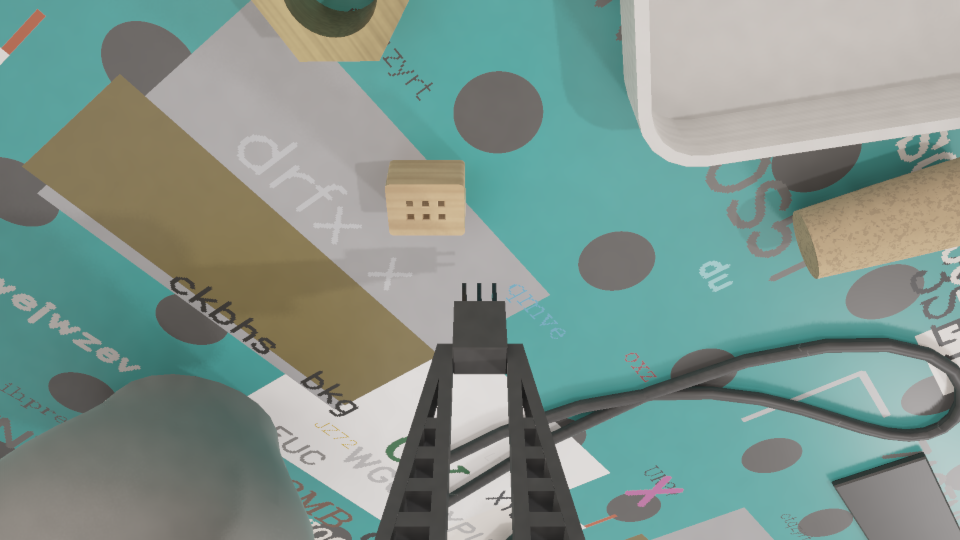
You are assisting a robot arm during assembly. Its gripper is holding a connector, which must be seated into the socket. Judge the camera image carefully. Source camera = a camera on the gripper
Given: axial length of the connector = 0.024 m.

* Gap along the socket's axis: 3 mm
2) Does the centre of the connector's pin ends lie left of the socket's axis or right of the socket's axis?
Right
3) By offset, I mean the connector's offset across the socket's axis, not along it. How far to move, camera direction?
20 mm toward the camera.
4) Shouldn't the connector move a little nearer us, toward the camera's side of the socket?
Yes
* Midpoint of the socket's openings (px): [425, 210]
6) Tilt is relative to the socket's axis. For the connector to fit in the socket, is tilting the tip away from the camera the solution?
No
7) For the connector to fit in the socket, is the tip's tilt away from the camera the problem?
Yes
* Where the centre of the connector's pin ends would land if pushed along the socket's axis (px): [479, 282]
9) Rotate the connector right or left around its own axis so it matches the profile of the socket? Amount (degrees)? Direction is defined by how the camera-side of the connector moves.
0 degrees
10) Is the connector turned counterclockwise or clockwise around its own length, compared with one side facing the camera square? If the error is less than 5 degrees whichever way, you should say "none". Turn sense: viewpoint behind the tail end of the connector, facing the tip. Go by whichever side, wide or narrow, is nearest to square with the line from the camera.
none
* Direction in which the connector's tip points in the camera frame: [-0.01, -0.61, 0.79]
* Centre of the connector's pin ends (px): [479, 290]
